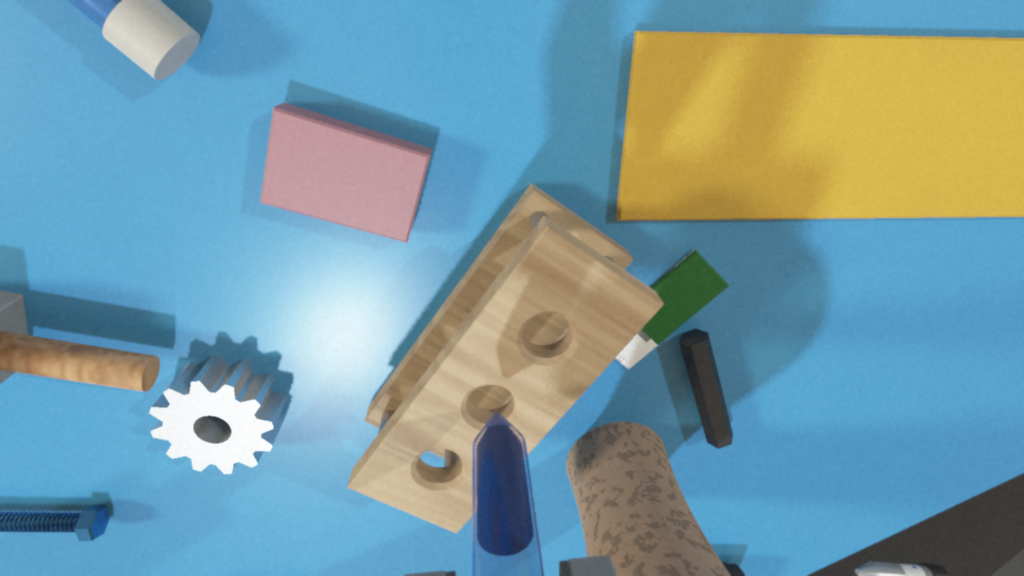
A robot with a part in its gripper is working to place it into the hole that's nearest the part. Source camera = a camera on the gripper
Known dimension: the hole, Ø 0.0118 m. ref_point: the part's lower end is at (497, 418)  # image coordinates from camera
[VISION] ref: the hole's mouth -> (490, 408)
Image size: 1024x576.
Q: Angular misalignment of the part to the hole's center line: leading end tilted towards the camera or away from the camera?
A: Away

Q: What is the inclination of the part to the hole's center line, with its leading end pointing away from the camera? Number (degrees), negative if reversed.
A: 4

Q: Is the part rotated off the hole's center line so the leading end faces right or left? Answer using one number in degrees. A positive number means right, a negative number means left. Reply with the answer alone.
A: 0

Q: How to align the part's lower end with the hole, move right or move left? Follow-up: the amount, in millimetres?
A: Left, 1.4 mm

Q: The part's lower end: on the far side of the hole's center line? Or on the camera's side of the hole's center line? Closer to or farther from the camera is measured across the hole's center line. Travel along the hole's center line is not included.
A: Camera's side

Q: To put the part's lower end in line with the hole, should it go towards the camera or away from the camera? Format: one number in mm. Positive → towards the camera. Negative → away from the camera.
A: -4.3
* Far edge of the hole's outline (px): (492, 427)
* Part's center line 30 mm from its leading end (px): (504, 523)
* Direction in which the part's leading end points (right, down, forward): [-0.07, -0.37, 0.92]
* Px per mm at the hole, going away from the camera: 3.4
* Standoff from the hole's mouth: 9.1 mm
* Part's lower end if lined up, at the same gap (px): (492, 434)
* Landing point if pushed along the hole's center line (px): (495, 393)
